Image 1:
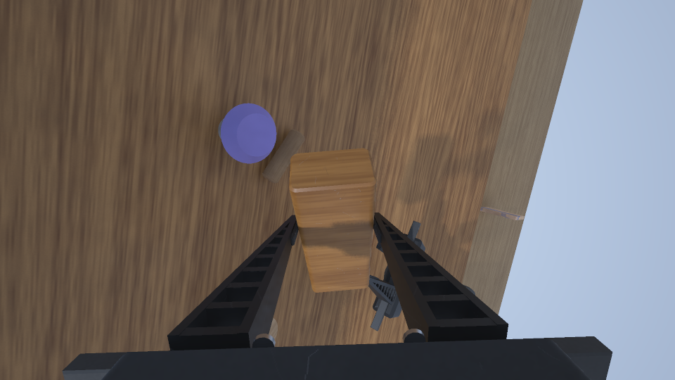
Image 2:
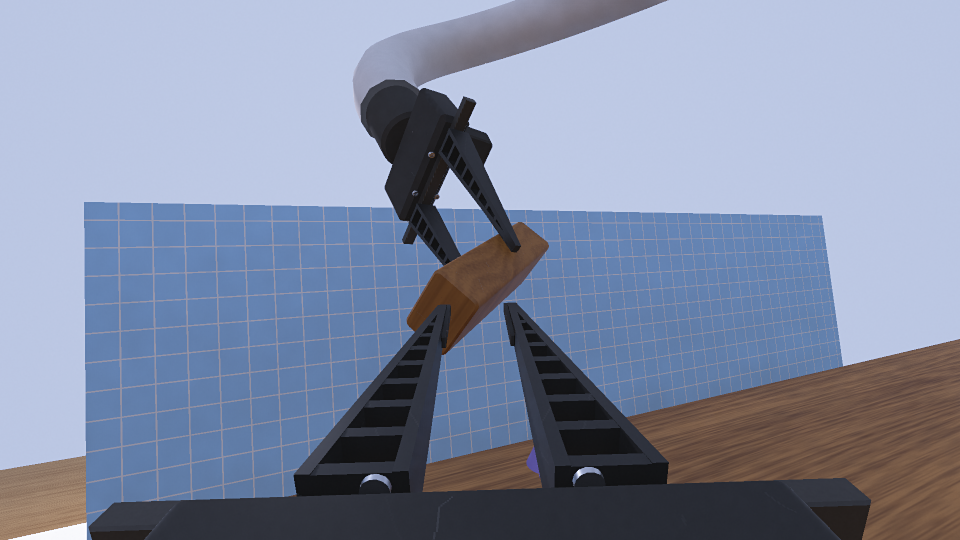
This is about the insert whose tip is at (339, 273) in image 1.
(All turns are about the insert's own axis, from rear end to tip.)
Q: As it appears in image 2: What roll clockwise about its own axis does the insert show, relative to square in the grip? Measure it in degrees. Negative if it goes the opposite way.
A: 3
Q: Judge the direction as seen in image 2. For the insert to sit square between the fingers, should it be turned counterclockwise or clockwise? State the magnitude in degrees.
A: 3° counterclockwise
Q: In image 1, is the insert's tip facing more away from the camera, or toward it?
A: away
